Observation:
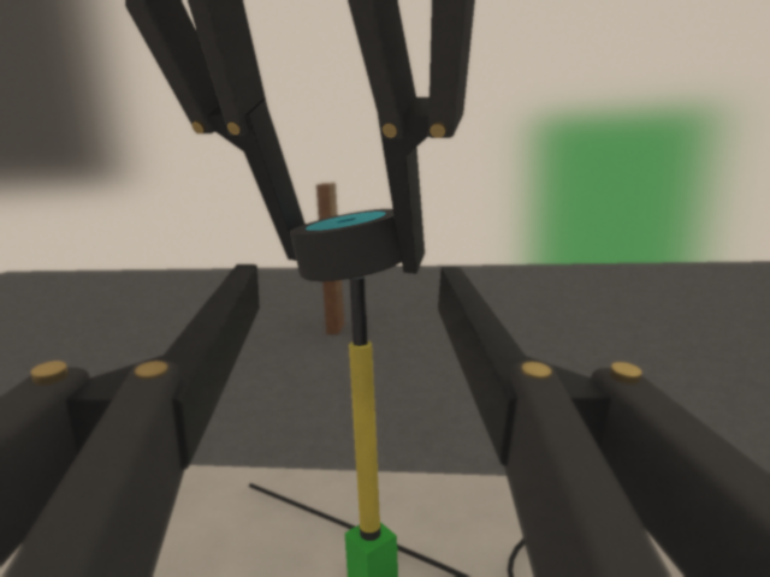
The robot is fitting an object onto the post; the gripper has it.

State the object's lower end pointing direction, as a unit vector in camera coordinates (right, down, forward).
[0.18, 0.95, 0.27]

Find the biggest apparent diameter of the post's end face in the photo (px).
16

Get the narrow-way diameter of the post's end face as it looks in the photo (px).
4

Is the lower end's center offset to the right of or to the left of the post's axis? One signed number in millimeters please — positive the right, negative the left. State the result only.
-0.6

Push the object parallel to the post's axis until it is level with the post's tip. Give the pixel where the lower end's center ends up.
(355, 278)

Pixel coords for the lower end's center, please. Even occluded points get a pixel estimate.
(354, 264)

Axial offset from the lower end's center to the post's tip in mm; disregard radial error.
5.9 mm

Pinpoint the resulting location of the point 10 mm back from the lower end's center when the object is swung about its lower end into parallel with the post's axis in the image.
(353, 240)

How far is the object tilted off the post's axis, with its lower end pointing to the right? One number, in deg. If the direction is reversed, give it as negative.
8.2

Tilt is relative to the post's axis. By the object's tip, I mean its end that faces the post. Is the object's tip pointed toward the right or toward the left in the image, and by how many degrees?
Toward the right, 8.2°

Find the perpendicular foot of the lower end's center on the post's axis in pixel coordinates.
(356, 263)

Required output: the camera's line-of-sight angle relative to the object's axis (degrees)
77.5
